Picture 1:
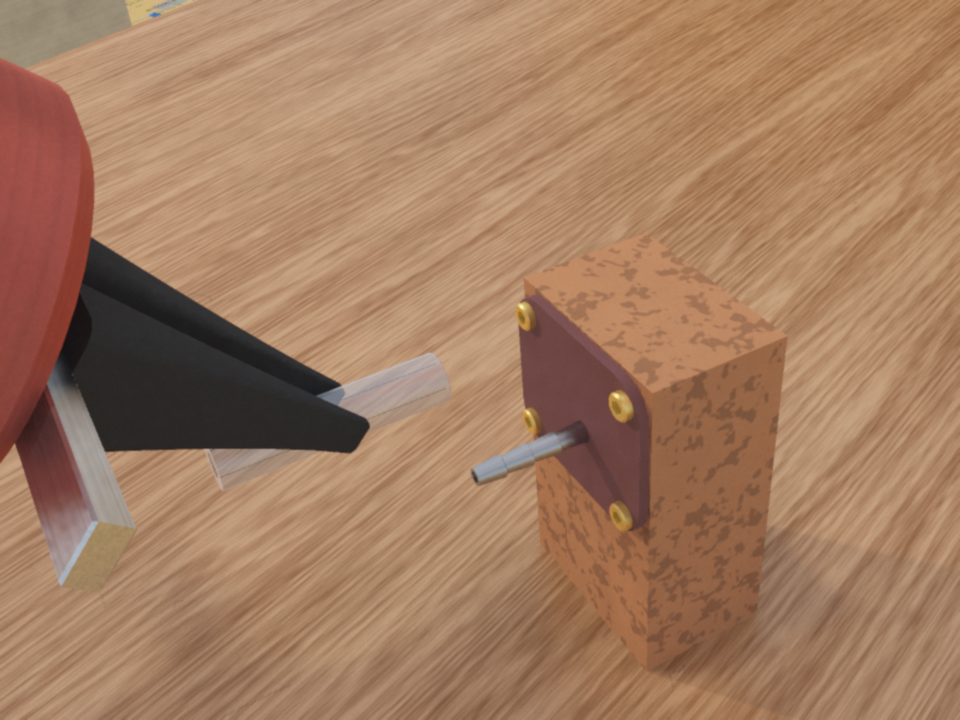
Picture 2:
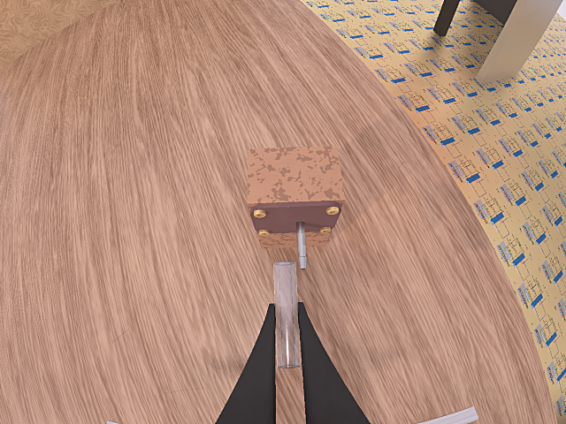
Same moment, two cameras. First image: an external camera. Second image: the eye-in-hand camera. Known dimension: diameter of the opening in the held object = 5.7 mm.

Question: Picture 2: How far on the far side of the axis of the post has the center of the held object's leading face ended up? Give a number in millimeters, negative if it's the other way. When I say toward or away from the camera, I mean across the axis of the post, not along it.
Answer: -22
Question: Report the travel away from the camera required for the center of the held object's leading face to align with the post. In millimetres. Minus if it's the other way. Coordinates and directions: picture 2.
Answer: +22
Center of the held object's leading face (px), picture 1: (439, 376)
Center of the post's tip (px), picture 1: (474, 477)
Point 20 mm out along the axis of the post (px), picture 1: (391, 513)
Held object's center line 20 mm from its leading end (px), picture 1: (352, 410)
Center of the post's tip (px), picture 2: (302, 269)
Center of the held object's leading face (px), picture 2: (284, 263)
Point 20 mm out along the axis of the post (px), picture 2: (304, 304)
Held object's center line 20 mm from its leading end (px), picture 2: (286, 304)
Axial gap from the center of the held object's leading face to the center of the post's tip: 1 mm
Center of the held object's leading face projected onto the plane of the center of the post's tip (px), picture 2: (284, 261)
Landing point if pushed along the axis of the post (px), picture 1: (444, 374)
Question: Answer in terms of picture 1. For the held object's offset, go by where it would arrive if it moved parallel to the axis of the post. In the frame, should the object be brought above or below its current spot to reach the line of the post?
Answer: Below
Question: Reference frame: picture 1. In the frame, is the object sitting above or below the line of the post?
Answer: Above
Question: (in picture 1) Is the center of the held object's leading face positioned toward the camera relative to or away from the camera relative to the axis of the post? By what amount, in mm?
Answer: Toward, 7 mm
